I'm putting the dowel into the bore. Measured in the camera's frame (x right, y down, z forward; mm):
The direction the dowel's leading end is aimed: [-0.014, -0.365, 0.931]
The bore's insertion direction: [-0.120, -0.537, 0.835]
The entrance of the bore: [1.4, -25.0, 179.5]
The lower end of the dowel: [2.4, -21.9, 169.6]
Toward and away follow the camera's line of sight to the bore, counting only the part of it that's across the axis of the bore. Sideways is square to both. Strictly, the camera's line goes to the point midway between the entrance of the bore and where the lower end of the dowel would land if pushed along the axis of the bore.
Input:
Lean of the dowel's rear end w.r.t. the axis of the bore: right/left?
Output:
Left
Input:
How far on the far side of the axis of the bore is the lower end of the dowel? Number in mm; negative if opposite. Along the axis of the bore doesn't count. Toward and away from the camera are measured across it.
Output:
-2.8
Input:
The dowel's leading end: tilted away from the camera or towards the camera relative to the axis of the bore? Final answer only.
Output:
Away
